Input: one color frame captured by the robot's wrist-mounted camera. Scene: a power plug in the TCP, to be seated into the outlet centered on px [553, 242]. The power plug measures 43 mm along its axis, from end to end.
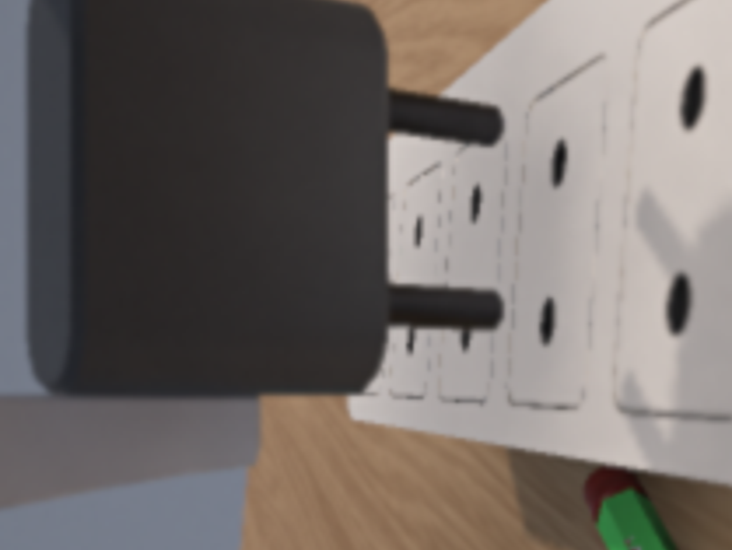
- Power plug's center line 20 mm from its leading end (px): (310, 199)

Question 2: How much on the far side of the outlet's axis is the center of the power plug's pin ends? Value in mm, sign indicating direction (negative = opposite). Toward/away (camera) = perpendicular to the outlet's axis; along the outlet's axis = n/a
-17.9

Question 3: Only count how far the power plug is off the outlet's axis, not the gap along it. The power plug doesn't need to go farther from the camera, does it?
Yes, it does.

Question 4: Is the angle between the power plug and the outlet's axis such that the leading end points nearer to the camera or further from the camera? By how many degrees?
16° further

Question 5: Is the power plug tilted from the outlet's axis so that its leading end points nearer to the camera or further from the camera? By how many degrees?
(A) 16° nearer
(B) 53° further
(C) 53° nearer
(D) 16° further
D

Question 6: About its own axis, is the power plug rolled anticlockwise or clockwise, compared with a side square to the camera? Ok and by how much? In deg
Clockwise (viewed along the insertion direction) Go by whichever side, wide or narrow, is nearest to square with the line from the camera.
9° anticlockwise

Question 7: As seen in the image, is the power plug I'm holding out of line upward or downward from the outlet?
upward
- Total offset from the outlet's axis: 18.0 mm
